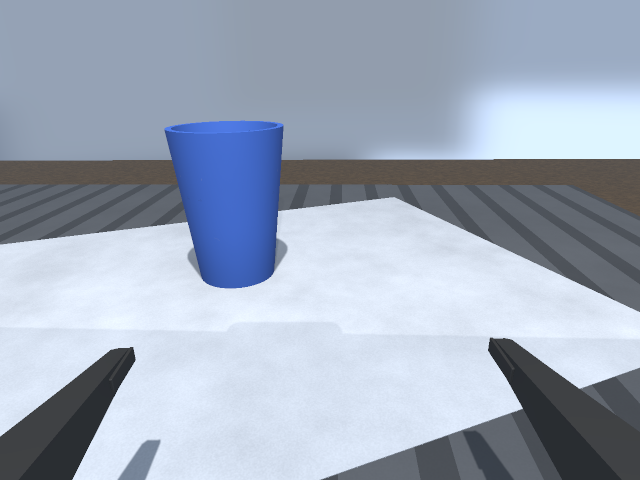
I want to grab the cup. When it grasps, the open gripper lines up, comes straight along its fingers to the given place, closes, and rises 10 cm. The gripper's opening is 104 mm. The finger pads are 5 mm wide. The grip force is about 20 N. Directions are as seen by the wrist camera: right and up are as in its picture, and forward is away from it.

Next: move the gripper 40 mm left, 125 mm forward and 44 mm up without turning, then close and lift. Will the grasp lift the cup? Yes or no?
No

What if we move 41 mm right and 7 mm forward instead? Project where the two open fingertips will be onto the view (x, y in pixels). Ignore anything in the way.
[276, 347] and [609, 338]

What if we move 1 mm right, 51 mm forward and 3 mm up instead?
[191, 313] and [442, 307]

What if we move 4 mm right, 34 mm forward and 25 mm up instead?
[185, 260] and [463, 254]

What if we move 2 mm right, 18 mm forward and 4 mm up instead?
[163, 327] and [472, 319]

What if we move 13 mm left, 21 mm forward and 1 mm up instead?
[123, 335] and [427, 327]

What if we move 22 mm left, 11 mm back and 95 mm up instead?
[35, 8] and [424, 4]

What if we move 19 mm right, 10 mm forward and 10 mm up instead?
[209, 313] and [536, 305]
